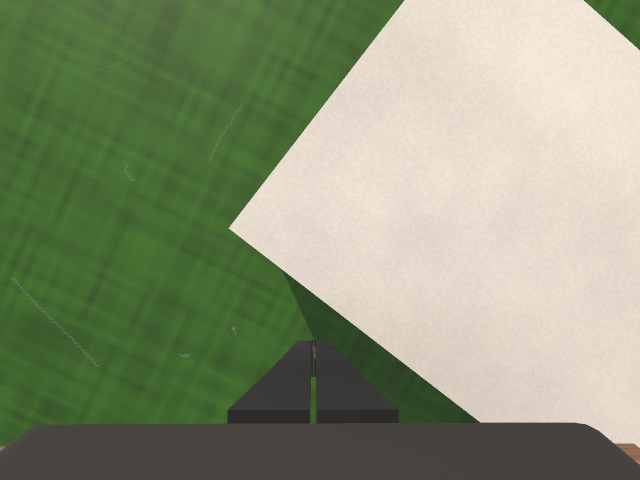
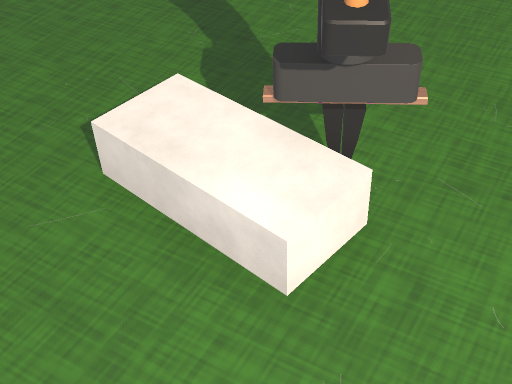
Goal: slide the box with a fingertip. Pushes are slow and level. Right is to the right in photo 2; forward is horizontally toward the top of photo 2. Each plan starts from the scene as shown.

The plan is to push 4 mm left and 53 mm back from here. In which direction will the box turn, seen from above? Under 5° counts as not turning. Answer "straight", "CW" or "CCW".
CW

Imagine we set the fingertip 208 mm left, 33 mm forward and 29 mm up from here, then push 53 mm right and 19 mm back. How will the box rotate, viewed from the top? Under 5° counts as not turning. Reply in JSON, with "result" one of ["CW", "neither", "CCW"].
{"result": "neither"}

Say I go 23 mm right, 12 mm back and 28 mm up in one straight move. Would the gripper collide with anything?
No

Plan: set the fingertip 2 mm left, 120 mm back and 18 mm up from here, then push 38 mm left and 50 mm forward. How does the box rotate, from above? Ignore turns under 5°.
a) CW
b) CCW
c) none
c

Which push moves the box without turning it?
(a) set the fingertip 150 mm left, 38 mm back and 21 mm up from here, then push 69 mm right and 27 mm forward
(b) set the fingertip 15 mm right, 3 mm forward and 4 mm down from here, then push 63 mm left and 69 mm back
(a)

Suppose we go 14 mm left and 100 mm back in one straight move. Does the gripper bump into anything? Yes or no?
Yes
